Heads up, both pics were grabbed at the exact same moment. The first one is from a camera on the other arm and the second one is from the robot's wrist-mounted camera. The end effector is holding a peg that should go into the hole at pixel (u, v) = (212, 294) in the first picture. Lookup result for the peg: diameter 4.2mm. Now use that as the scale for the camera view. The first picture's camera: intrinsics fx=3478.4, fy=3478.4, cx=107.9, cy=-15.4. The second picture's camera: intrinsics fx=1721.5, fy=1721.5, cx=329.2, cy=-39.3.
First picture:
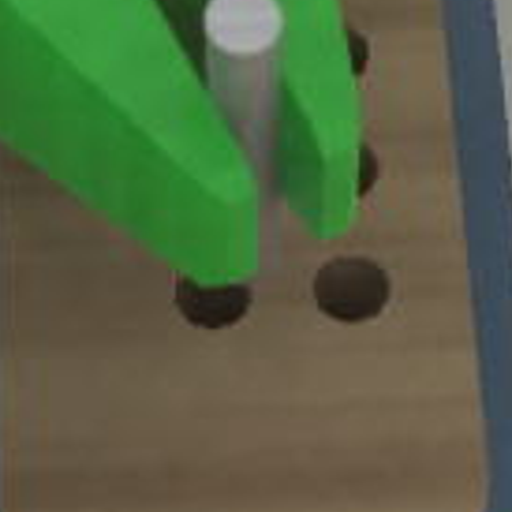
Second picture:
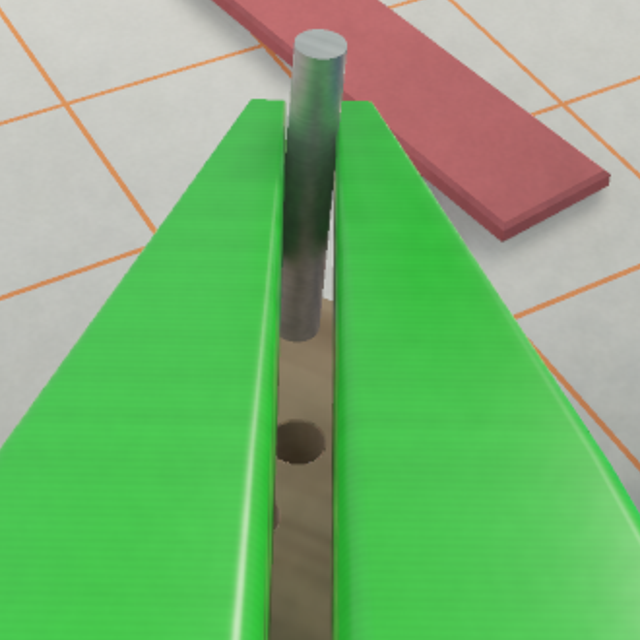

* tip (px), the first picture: (247, 254)
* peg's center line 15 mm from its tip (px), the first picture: (245, 142)
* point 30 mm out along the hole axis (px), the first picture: (207, 50)
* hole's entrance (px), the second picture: (297, 441)
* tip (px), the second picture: (295, 325)
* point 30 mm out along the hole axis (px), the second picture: (311, 183)
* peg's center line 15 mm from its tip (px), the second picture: (307, 189)
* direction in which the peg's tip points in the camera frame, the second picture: [-0.08, 0.85, 0.51]
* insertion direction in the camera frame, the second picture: [-0.05, 0.83, 0.55]
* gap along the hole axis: 10.7 mm
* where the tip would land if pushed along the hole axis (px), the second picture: (291, 409)
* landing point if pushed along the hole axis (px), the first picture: (247, 334)
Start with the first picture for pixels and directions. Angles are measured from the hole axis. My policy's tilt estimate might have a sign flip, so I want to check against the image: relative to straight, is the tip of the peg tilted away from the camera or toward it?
The tip is tilted away from the camera.
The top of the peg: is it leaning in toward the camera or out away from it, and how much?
In toward the camera, 3 degrees
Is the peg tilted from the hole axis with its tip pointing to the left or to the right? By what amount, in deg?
0°
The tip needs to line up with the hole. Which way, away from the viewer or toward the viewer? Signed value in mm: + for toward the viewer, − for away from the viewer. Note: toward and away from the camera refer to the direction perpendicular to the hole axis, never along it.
-2.9
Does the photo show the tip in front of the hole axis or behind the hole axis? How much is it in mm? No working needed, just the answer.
2.9 mm in front
